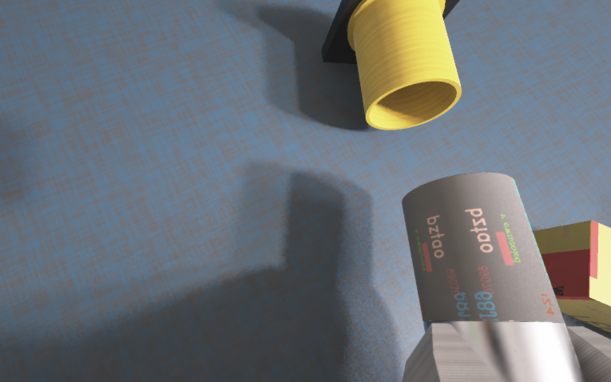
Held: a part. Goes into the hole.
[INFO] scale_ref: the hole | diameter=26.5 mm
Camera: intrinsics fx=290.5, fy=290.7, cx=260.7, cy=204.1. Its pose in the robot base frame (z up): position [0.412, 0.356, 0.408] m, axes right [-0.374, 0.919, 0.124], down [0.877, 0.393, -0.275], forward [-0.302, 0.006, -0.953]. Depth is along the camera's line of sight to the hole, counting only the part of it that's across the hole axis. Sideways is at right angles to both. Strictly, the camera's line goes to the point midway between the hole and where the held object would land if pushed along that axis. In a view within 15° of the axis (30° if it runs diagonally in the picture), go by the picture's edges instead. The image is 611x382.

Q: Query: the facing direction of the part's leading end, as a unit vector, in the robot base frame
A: [-0.93, -0.34, -0.11]
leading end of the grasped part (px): (453, 194)
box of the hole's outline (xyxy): [369, 81, 456, 128]
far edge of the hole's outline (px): (415, 124)

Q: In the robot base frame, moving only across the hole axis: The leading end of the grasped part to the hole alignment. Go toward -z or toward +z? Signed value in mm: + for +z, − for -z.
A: -10.1

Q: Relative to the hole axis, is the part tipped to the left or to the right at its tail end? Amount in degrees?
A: right, 1°

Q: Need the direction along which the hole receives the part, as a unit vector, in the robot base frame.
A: [-0.91, -0.41, 0.00]

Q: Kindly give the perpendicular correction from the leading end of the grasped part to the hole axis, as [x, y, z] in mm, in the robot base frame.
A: [-0.2, 0.5, -10.1]

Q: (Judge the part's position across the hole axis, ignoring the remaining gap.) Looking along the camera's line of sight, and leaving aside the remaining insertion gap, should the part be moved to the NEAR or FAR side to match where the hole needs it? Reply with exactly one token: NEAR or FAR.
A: FAR

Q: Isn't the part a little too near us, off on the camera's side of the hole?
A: Yes
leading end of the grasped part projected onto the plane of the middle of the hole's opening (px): (429, 88)

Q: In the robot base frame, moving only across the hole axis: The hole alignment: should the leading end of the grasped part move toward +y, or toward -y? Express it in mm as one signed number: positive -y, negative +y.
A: -0.5
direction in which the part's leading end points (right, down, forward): [0.02, -0.92, 0.39]
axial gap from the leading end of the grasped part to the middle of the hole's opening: 34.1 mm
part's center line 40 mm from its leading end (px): (495, 358)

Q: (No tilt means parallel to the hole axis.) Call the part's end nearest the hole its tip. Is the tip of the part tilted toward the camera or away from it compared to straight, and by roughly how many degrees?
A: Away from the camera, 8°

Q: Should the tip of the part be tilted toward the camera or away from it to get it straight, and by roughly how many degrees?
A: Toward the camera, 8°
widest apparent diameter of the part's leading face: 114 px
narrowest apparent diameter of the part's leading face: 35 px
